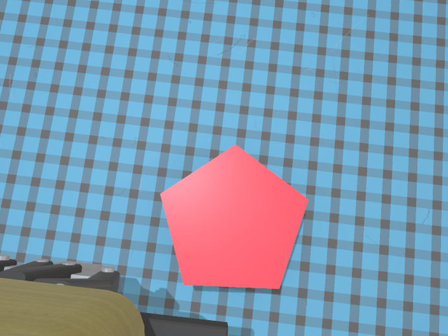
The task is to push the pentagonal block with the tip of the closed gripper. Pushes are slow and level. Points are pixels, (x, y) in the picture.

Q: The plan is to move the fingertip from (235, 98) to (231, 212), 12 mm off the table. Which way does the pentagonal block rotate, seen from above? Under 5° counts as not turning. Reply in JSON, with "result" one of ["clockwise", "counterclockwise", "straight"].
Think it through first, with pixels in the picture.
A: In the picture, it goes mostly down.
The center of mass is at (231, 221).
The push's line passes through the center of mass.
Pushing down, through the center of mass, slides it with almost no turn.
Answer: {"result": "straight"}
